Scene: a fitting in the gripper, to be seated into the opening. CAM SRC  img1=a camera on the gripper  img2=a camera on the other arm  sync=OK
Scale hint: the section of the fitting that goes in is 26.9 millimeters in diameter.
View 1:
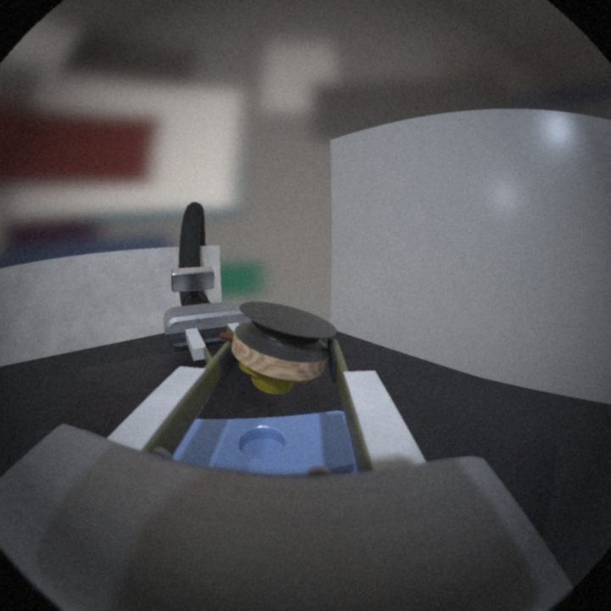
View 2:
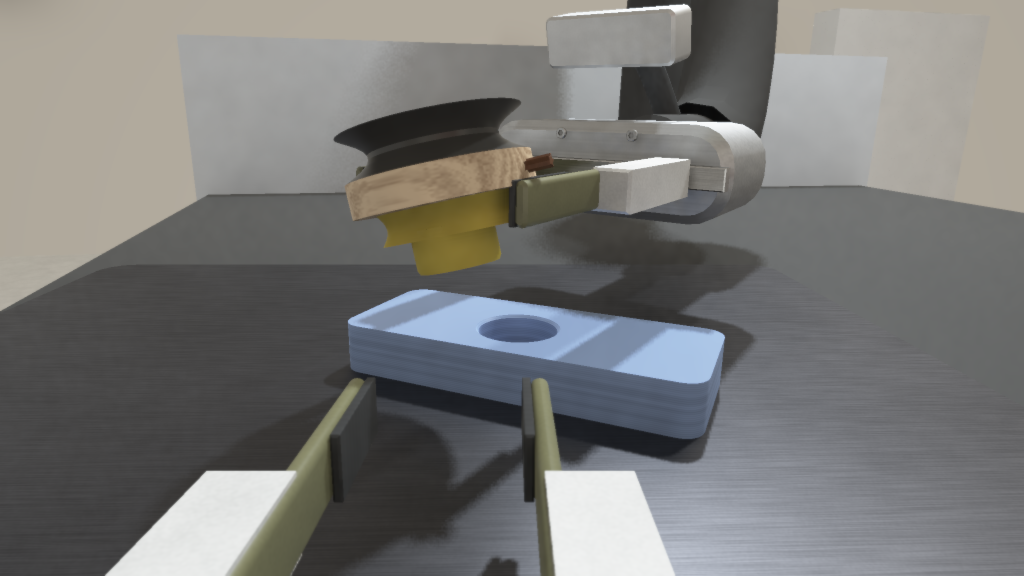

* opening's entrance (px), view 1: [261, 440]
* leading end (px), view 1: [271, 382]
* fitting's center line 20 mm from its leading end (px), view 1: [278, 355]
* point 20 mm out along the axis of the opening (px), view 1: [258, 415]
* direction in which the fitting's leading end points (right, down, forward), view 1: [-0.26, 0.95, 0.19]
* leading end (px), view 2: [460, 266]
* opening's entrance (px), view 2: [517, 327]
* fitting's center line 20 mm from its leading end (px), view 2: [446, 203]
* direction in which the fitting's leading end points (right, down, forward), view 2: [0.21, 0.97, 0.13]
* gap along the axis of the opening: 2.7 cm
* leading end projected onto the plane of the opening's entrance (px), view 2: [461, 346]
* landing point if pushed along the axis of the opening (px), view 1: [274, 415]
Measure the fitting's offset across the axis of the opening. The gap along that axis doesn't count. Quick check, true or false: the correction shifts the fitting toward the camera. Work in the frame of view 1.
True
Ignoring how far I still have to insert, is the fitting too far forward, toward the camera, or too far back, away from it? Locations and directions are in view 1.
It's too far back.
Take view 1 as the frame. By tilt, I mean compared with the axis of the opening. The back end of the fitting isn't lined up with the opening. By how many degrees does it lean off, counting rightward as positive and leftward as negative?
+15°
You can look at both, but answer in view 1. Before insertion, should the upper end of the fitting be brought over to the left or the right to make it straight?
left
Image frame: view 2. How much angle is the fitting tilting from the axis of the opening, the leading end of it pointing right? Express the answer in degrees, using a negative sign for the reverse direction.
12
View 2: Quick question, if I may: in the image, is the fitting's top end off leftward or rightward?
It is off 12° leftward.
